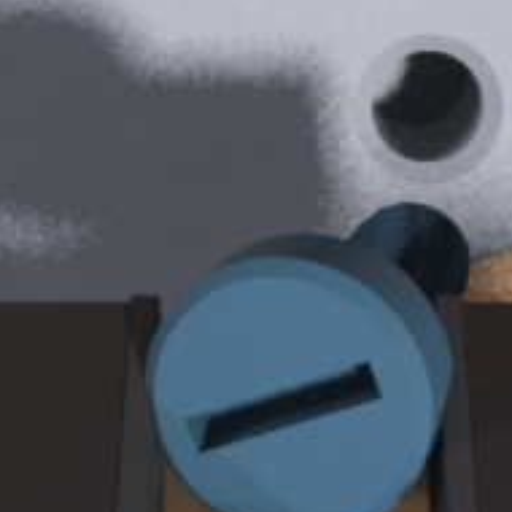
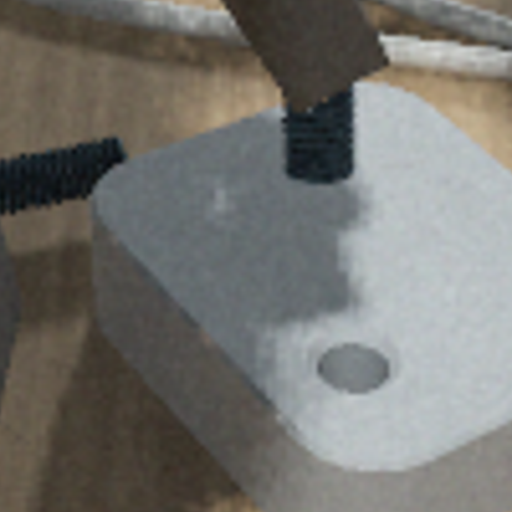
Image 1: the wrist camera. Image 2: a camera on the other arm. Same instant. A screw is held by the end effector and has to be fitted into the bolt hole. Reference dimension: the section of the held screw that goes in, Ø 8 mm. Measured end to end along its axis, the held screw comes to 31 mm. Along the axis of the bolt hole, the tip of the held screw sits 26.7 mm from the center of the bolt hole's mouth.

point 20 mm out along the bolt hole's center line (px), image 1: (447, 163)
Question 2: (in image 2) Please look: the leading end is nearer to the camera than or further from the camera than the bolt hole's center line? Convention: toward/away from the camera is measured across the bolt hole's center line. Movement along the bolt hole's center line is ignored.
further
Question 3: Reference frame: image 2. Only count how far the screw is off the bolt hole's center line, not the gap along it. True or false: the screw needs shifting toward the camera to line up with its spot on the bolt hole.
True
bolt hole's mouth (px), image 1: (428, 110)
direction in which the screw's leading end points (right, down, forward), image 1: [0.27, -0.35, 0.90]
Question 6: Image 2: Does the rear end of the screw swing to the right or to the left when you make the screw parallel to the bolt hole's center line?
right
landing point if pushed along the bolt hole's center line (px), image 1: (393, 174)
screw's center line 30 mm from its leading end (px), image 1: (284, 405)
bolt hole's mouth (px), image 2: (354, 359)
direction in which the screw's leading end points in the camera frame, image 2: [-0.02, 0.88, 0.48]
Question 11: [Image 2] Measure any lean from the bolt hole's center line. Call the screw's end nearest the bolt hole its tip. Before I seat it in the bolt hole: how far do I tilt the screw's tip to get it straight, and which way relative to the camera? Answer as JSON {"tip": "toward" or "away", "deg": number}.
{"tip": "away", "deg": 15}
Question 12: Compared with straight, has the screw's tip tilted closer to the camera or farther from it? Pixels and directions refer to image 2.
Closer to the camera.
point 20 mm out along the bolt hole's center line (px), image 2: (366, 229)
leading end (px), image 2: (320, 171)
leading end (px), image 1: (412, 260)
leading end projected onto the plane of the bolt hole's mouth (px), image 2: (308, 350)
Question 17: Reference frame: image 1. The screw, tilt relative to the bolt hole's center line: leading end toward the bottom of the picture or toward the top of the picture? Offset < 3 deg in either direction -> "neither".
neither
